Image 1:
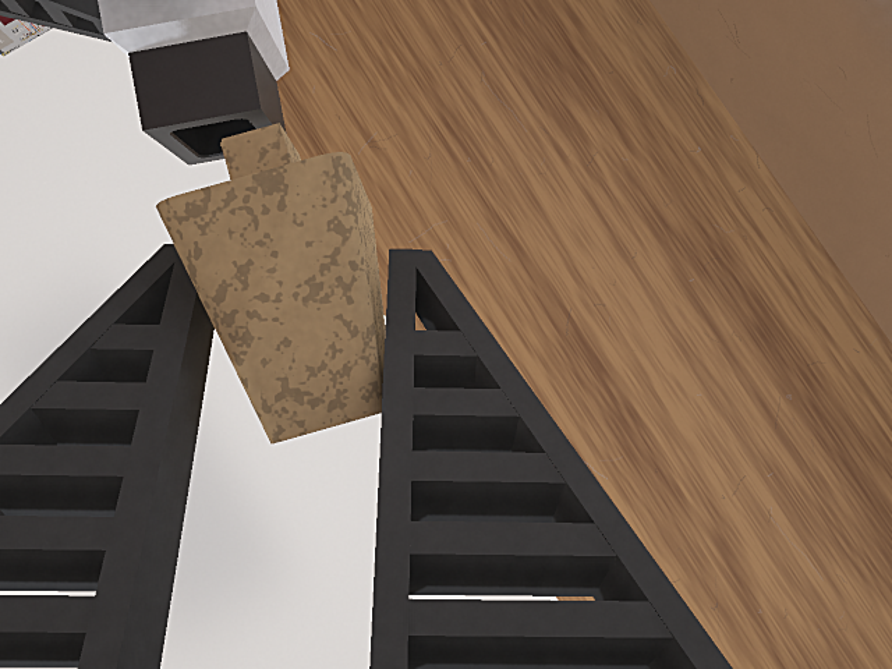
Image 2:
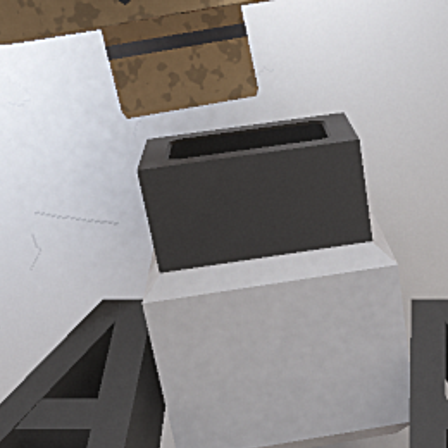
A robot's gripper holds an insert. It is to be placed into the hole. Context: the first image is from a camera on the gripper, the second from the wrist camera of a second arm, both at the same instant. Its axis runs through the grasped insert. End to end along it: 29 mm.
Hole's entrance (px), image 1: x=221, y=139
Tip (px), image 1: x=261, y=145
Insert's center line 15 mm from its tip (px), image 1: x=300, y=287
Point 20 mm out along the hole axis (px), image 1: x=256, y=326
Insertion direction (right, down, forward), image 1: [-0.18, -0.98, 0.02]
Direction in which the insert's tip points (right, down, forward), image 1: [-0.27, -0.96, 0.06]
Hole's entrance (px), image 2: x=247, y=139
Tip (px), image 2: x=193, y=104
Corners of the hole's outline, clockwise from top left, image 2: x=171, y=140, x=321, y=119, x=329, y=137, x=166, y=160
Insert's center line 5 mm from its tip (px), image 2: x=178, y=38
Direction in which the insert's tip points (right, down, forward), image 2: [0.16, 0.92, 0.36]
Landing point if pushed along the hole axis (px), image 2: x=199, y=134
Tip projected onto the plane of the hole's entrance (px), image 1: x=256, y=122
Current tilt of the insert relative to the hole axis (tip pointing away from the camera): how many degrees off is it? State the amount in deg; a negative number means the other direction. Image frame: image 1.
3
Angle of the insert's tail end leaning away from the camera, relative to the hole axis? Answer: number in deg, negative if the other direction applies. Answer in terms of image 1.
-3
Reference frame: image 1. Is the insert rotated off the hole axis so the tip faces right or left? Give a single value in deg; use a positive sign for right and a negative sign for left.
-5
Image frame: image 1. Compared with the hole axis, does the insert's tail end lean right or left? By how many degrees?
Right, 5 degrees
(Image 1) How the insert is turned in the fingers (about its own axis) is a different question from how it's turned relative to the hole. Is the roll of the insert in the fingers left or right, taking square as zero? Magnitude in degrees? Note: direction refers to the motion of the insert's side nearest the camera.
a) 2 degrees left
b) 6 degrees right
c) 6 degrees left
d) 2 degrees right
a
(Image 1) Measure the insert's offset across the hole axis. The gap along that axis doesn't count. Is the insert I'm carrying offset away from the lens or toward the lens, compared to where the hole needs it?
It's offset toward the lens.
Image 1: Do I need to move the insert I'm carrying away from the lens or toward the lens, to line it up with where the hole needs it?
I need to move it away from the lens.
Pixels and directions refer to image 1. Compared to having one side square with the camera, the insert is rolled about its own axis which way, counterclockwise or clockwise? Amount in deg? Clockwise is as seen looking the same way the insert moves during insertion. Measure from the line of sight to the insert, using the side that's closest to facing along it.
Counterclockwise, 7 degrees
